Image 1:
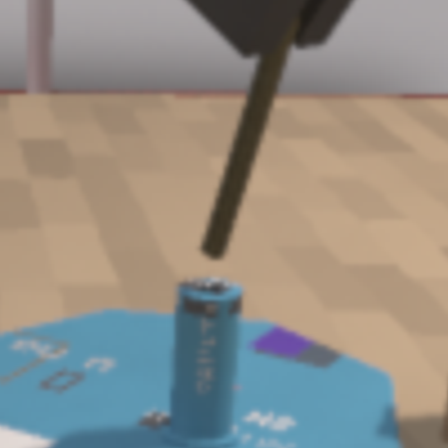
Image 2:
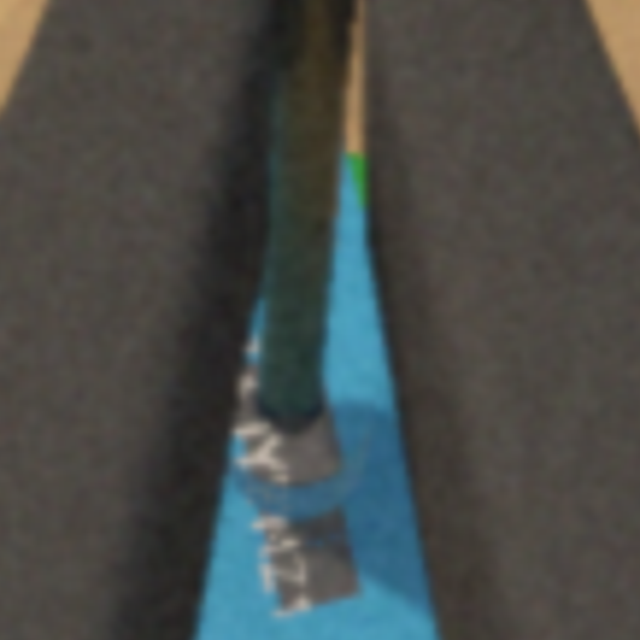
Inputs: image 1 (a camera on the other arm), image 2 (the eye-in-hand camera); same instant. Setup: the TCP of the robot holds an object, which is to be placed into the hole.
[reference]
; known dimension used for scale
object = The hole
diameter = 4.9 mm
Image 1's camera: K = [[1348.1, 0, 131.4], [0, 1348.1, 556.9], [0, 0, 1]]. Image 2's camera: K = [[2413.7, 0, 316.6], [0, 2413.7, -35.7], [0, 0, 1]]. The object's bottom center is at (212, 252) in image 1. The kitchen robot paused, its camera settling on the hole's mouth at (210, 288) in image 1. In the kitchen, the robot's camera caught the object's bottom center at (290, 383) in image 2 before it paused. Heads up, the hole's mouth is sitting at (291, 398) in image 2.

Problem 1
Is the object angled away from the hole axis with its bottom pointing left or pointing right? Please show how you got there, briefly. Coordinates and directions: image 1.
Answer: Bottom at (212, 252)
30 mm back along its center line: (263, 90)
If it were straight, that would be at (224, 71)
The difference has a component of 39.1 px right
At about 6.24 px/mm, that's 39.1 / 6.24 = 6.3 mm
Its upper end leans asin(6.3 / 30) = 12° that way, so its bottom points left
=> left

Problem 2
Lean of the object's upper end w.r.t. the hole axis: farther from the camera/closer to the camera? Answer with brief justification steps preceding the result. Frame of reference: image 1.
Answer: If it were straight, the object would be seen about 73° from end-on
It's seen about 61° from end-on
Its upper end leans 73 - 61 = 12° closer to the camera, so its bottom points farther from the camera
=> closer
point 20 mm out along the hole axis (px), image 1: (217, 174)
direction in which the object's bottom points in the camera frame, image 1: [-0.23, 0.70, 0.67]
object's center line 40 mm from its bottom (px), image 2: (312, 57)
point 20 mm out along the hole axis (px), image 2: (288, 352)
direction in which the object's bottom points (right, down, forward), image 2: [-0.04, 0.58, 0.81]
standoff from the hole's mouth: 6.6 mm
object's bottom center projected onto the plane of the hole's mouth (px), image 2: (291, 397)
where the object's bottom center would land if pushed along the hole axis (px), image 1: (210, 288)
